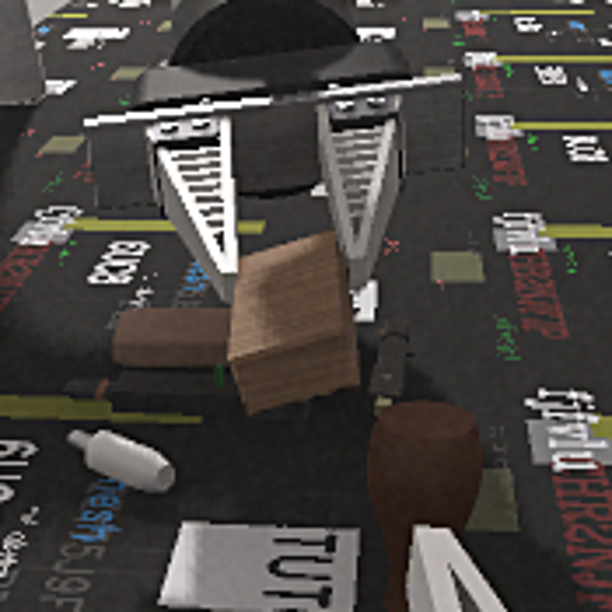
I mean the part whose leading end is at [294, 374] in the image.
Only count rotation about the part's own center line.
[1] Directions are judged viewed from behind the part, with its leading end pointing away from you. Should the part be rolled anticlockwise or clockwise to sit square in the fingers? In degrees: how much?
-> Anticlockwise, 12°
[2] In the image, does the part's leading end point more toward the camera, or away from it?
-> Toward
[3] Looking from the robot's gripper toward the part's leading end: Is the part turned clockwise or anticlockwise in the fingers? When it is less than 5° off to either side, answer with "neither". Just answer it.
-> Clockwise
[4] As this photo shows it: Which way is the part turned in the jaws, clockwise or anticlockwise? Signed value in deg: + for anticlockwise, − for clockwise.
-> 12
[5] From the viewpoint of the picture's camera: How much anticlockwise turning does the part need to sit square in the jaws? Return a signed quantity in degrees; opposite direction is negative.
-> -12
